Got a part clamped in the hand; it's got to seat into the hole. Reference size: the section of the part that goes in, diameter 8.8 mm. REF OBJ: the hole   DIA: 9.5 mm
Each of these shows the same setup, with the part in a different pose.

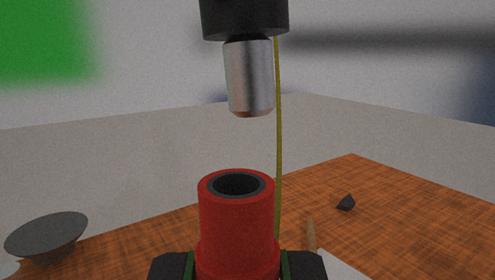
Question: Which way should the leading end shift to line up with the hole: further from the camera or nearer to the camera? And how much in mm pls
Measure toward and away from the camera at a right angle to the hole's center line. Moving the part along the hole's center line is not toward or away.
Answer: nearer, 1.0 mm
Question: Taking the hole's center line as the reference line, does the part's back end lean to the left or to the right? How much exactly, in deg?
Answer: left, 5°
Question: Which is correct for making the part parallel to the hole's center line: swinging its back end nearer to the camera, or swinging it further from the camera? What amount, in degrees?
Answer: nearer, 4°

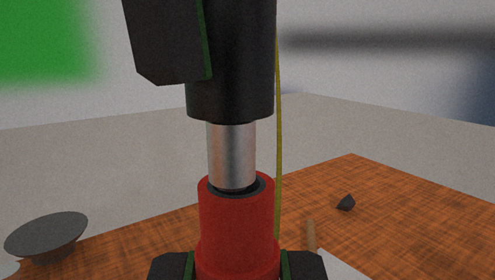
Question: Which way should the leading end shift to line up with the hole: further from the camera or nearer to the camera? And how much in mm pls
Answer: further, 2.3 mm
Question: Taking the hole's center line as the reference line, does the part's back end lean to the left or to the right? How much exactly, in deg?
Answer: 0°
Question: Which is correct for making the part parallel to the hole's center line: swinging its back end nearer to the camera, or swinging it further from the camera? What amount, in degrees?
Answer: 0°

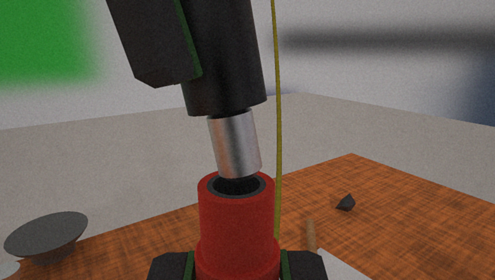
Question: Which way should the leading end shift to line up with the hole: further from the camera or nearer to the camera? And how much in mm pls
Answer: nearer, 1.0 mm
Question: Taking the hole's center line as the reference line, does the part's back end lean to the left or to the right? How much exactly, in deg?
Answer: left, 10°
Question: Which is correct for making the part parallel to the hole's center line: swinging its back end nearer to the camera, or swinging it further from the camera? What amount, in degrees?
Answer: nearer, 4°

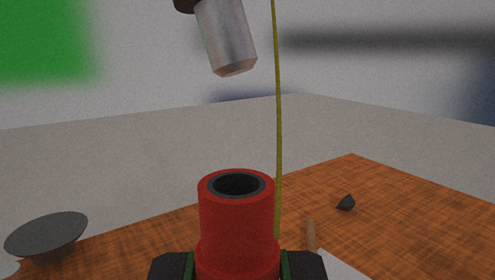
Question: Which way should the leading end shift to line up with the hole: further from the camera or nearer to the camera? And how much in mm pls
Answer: nearer, 3.6 mm
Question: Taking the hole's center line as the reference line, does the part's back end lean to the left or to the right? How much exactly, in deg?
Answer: left, 16°
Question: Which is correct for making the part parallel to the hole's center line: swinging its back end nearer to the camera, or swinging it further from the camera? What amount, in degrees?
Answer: nearer, 11°
